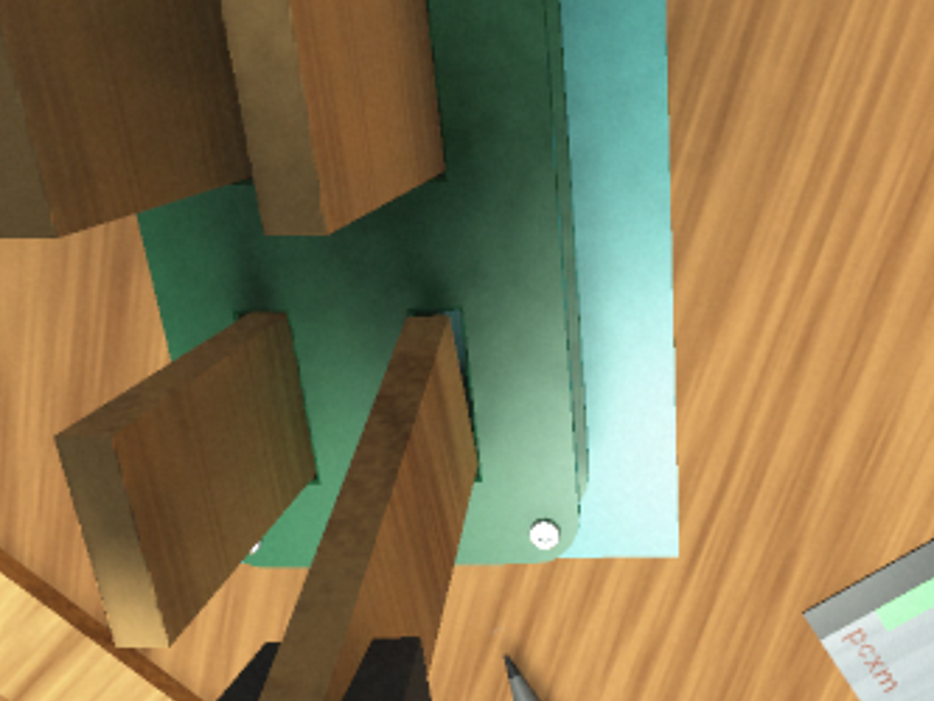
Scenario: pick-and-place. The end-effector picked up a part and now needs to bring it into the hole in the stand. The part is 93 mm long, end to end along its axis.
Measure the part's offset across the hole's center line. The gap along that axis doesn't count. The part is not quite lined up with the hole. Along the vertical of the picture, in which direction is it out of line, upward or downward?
Upward

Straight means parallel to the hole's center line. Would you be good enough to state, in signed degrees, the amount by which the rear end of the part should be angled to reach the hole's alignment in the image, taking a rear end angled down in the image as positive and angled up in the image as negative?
-14°
